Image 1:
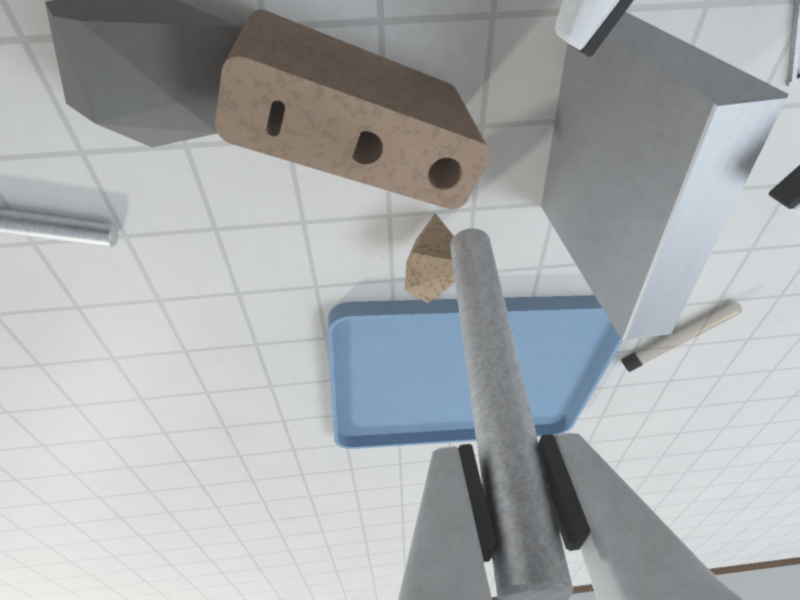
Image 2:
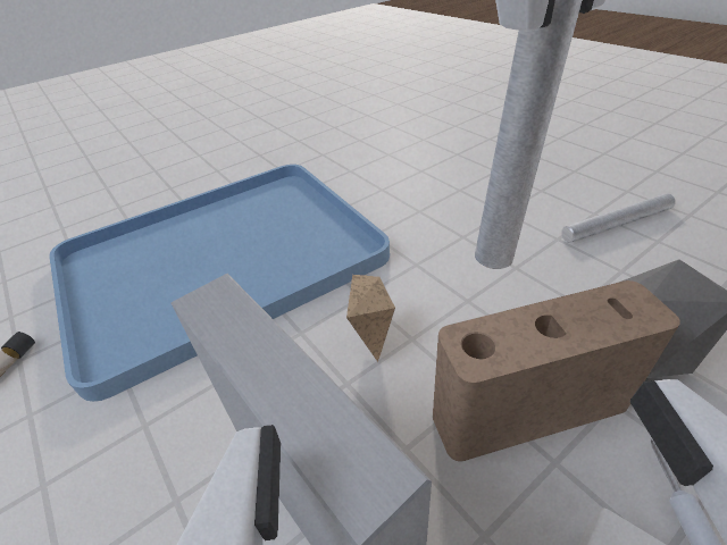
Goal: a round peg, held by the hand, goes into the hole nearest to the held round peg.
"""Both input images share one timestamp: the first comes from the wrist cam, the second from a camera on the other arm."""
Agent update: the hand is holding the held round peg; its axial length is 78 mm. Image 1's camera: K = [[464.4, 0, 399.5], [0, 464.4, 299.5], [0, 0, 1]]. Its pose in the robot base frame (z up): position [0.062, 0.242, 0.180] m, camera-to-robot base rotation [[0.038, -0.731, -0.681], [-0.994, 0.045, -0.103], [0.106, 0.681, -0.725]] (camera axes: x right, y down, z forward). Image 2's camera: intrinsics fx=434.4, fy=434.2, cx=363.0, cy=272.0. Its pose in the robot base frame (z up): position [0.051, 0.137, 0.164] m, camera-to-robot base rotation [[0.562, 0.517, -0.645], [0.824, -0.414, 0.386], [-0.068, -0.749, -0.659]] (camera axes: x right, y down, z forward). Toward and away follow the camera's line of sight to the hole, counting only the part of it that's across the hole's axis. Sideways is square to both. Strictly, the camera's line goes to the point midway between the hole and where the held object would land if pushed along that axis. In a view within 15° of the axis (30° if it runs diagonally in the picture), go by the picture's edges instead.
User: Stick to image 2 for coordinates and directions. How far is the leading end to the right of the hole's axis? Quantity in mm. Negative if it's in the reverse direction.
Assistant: 0.0
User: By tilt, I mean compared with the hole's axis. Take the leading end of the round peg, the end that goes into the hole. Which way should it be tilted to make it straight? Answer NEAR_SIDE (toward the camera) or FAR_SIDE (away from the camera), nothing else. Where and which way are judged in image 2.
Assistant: FAR_SIDE
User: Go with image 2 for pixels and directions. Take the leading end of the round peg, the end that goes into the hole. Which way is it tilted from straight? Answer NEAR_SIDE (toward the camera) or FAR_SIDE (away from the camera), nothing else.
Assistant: NEAR_SIDE
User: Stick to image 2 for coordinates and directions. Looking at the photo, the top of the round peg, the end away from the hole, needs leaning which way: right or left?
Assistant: left
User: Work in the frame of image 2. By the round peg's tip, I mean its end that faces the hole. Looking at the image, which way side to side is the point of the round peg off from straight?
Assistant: Left
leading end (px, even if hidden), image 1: (470, 243)
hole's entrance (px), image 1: (445, 174)
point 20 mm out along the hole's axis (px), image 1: (457, 208)
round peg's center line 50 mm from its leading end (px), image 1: (501, 415)
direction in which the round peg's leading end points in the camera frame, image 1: [0.00, -0.69, 0.72]
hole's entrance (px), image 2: (478, 345)
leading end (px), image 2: (493, 259)
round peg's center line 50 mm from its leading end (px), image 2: (540, 54)
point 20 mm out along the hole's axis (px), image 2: (486, 301)
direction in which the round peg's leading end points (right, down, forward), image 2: [-0.01, 0.80, 0.61]
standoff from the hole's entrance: 35.9 mm
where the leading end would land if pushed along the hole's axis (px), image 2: (478, 345)
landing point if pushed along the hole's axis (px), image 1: (445, 174)
